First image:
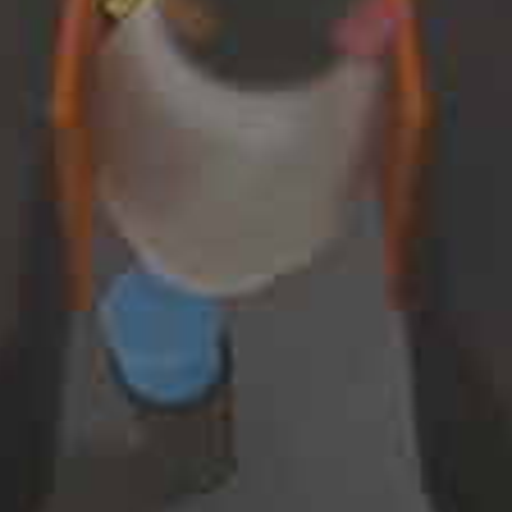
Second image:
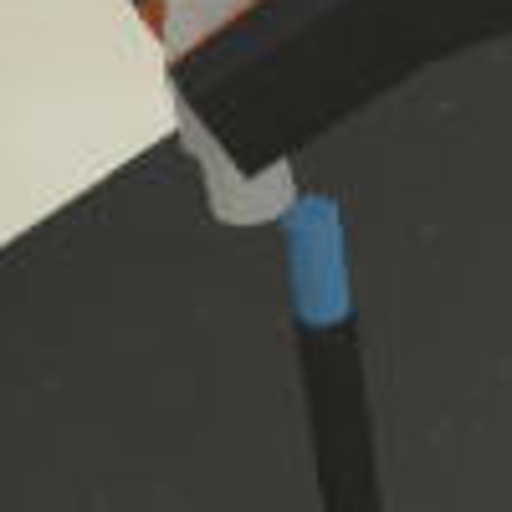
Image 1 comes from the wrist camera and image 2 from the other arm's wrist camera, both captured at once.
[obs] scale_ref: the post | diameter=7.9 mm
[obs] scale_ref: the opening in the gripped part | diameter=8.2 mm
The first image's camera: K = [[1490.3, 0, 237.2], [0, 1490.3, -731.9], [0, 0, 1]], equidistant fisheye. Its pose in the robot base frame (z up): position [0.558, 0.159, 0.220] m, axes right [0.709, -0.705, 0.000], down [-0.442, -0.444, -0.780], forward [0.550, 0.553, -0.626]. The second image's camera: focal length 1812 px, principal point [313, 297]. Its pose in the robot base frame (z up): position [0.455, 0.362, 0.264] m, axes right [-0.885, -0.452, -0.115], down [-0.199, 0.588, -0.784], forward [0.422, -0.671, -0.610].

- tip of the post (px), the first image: [158, 313]
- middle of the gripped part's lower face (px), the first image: [216, 216]
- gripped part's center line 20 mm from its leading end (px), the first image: [237, 120]
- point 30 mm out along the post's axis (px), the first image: [131, 206]
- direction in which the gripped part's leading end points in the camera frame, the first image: [-0.07, 0.80, 0.60]
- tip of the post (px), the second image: [309, 208]
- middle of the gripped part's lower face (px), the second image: [254, 203]
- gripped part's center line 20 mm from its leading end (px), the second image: [227, 83]
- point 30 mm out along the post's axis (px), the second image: [283, 28]
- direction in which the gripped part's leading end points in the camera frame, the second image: [0.17, 0.81, 0.56]
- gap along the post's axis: 0.9 mm
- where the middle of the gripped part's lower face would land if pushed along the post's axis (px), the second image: [255, 208]
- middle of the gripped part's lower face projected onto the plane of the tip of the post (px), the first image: [216, 219]

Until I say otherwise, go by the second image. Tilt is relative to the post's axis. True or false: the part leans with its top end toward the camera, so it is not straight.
False

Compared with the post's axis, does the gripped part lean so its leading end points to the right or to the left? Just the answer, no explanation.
right

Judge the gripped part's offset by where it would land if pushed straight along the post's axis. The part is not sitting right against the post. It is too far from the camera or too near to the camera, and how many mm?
Too far from the camera, by 2.2 mm.

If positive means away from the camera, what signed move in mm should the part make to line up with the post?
-2.2 mm
